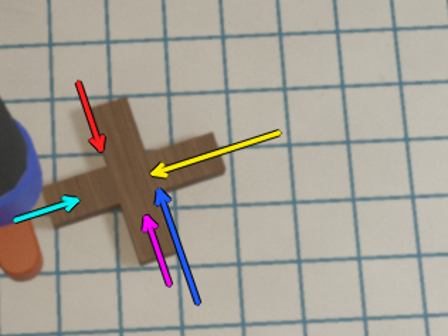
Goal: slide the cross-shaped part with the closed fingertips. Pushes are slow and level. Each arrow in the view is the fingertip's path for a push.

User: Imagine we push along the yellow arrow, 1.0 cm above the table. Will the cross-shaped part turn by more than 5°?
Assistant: No
